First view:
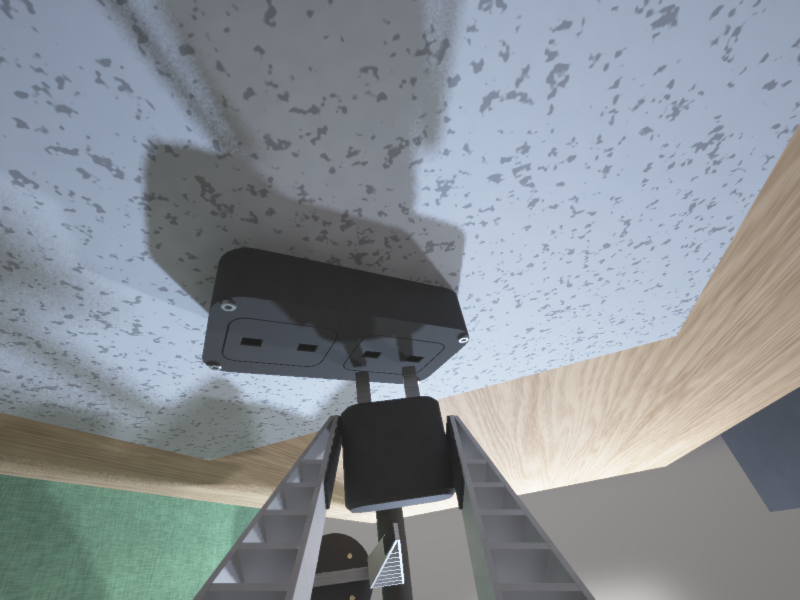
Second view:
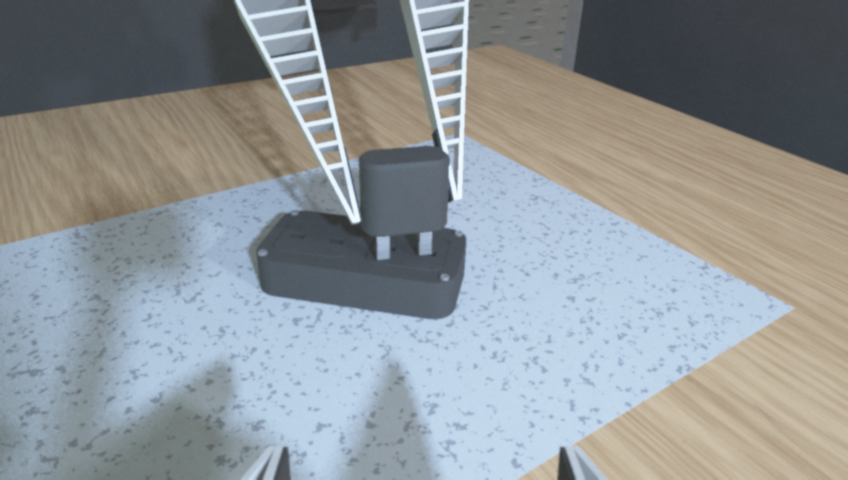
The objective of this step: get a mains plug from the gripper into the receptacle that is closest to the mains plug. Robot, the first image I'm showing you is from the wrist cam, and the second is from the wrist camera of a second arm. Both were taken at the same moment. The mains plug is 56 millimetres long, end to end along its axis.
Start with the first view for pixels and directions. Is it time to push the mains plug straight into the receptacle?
No. Roll the mains plug 25.3° clockwise, as seen from its rear end. Shift the mains plug 4.8 mm right and 7.9 mm towards the camera. Then push it straight in.

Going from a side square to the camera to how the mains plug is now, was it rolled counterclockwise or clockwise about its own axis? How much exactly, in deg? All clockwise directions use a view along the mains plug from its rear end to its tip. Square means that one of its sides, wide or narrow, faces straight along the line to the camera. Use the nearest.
clockwise, 2.8°
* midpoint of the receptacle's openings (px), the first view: x=393, y=357
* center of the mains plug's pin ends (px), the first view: x=385, y=370
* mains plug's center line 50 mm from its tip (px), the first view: x=399, y=485
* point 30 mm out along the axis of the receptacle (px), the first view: x=403, y=421
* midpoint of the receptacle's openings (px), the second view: x=408, y=250
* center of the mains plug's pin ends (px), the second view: x=403, y=255
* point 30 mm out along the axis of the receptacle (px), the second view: x=409, y=200
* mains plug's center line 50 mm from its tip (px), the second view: x=404, y=167
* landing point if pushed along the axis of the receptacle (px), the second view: x=403, y=259
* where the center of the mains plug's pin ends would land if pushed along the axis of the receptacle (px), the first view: x=384, y=366

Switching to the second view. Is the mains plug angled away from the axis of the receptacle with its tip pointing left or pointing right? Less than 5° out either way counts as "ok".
ok
